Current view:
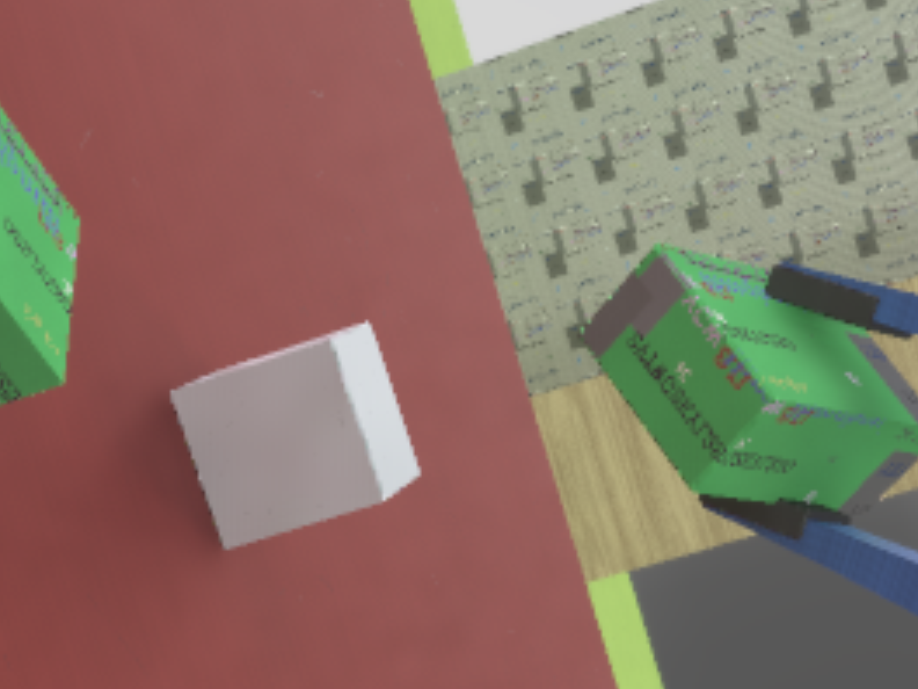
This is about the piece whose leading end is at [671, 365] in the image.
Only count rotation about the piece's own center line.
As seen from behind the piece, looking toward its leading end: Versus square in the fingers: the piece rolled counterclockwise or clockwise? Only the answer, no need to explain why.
Counterclockwise
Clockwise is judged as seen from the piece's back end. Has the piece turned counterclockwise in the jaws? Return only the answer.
Yes
